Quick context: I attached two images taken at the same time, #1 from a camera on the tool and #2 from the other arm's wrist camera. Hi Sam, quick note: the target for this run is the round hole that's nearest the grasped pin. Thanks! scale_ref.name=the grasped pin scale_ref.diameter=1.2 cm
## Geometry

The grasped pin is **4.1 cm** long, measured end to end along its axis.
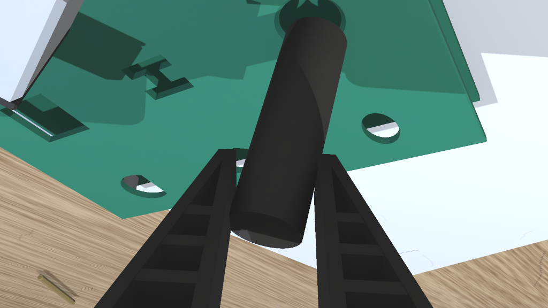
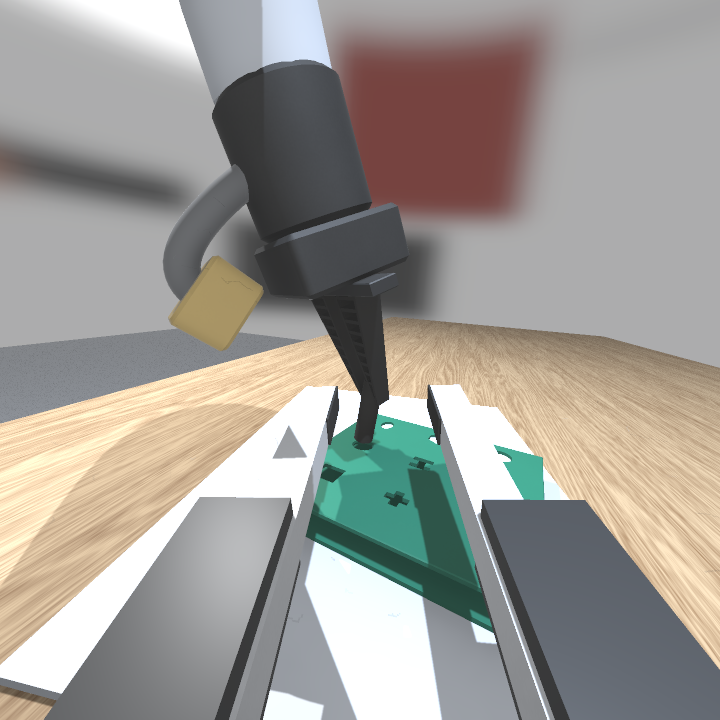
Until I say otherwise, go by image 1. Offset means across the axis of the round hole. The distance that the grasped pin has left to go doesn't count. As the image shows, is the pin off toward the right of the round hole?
Yes

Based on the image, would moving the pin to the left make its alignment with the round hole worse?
No

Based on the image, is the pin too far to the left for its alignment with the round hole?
No

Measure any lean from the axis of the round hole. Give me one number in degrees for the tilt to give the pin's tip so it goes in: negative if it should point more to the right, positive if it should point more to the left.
+9.1°

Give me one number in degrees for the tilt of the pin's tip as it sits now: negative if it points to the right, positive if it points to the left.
-9.1°

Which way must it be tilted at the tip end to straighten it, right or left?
left

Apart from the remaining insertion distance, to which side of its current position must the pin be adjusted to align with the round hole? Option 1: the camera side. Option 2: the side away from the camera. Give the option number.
1

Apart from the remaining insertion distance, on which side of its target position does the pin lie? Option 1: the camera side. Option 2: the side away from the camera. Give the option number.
2
